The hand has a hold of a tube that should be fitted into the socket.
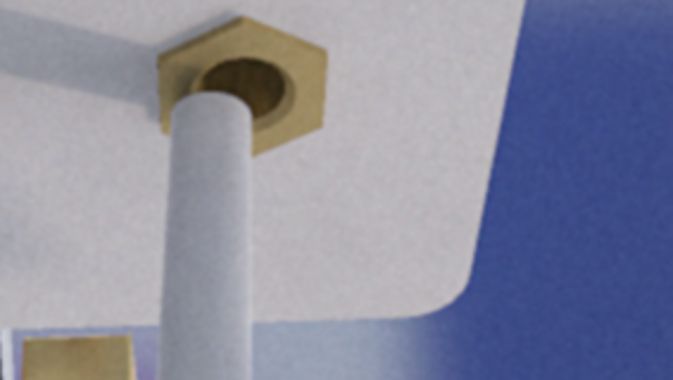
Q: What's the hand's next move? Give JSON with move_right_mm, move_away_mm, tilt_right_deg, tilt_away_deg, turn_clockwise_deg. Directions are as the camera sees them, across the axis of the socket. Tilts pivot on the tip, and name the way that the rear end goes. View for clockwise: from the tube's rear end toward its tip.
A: {"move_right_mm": 4.3, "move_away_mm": -0.9, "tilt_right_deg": 5, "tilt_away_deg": -7, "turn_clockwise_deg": 0}
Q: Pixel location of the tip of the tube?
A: [211, 117]
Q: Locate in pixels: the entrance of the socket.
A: [242, 96]
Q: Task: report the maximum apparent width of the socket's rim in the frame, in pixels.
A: 89 px
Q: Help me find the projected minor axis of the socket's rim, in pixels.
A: 64 px
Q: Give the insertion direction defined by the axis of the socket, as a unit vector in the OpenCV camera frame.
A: [-0.01, -0.64, 0.77]
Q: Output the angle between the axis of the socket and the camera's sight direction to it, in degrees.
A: 44 deg
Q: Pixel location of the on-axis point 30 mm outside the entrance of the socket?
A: [260, 281]
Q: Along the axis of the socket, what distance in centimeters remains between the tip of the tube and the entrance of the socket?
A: 0.2 cm
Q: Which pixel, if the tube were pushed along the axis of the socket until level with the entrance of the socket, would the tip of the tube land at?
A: [210, 104]
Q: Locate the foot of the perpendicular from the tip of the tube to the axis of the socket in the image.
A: [243, 109]
